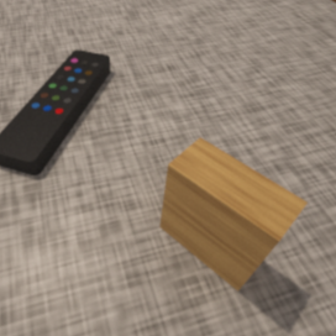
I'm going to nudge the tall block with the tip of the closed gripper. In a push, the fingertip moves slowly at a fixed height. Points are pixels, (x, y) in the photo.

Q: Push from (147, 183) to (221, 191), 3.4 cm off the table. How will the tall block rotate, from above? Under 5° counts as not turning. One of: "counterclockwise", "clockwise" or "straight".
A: clockwise
